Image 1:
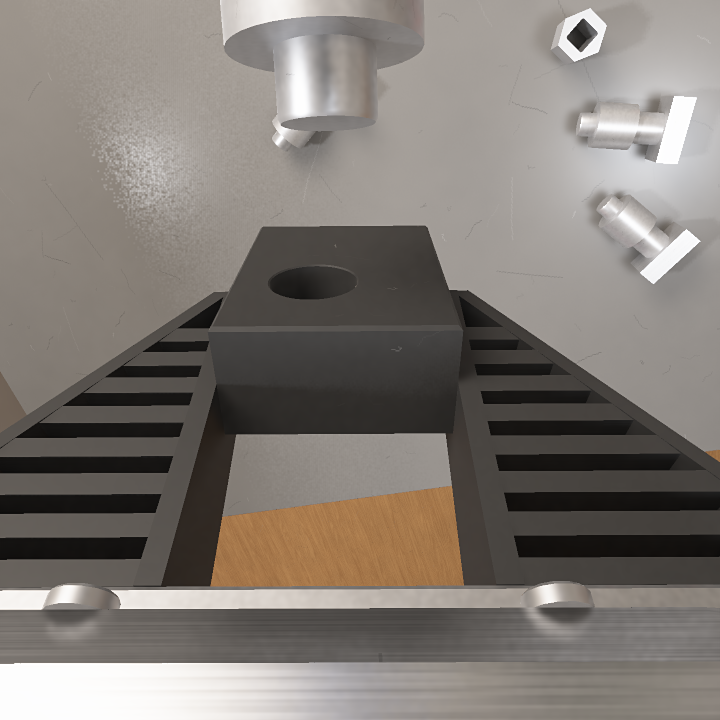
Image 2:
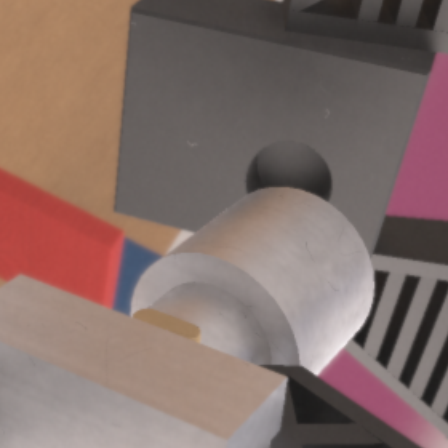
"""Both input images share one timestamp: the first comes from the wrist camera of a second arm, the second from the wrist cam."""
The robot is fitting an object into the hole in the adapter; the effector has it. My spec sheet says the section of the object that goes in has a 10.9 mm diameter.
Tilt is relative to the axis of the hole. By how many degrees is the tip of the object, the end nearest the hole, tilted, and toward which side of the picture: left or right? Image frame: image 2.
15° to the right
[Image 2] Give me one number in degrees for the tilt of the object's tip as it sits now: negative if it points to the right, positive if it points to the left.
-15°
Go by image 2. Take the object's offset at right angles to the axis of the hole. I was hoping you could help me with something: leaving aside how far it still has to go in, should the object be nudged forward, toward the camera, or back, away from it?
back
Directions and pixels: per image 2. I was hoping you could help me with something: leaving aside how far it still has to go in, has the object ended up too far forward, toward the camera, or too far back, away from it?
forward
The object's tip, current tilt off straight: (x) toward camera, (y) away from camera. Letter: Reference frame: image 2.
x
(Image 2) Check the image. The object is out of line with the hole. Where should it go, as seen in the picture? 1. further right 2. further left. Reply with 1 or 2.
2
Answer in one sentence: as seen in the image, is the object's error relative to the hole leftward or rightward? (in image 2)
Its error is rightward.
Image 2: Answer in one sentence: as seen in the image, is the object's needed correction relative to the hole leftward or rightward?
Its needed correction is leftward.
